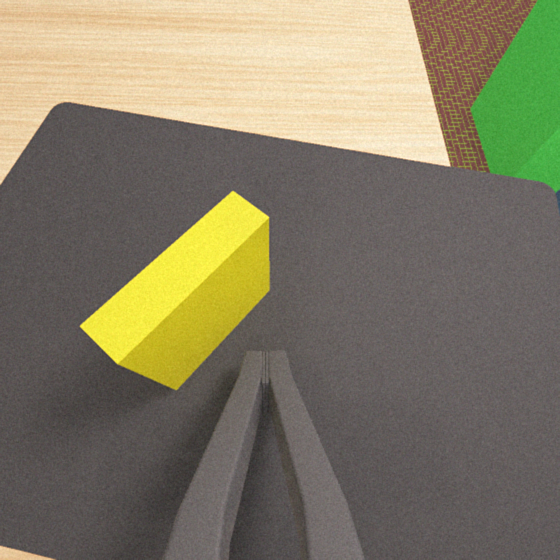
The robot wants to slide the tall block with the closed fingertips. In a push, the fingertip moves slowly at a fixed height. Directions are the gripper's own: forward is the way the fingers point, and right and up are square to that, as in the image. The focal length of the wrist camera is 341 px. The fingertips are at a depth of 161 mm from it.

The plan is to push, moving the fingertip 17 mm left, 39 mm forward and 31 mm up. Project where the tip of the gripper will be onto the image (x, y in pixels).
(233, 270)

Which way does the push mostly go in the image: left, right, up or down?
up

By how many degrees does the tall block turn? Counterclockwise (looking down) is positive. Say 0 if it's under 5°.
26

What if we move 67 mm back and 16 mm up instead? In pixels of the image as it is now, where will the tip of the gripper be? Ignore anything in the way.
(263, 486)

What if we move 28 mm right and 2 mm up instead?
(325, 362)

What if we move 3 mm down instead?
(265, 371)

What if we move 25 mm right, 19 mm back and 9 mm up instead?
(325, 381)

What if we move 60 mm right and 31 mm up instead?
(402, 309)
